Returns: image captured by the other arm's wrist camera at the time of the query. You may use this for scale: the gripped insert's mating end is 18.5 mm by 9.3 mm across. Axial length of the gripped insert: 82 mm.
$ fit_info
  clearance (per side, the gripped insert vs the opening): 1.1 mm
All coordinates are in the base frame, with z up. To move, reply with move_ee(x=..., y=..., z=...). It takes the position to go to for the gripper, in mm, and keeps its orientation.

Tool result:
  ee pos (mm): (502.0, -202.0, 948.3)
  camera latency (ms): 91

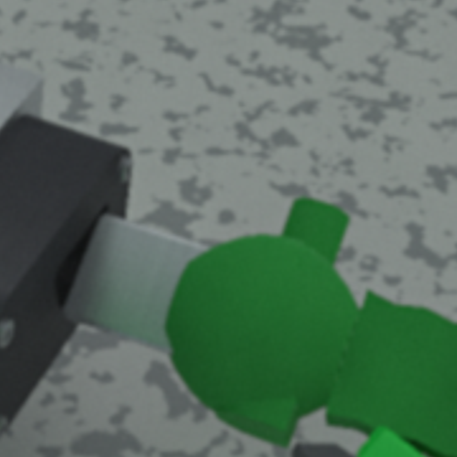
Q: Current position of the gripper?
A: (502.0, -202.0, 948.3)

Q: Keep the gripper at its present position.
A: move_ee(x=502.0, y=-202.0, z=948.3)

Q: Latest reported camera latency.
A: 91 ms
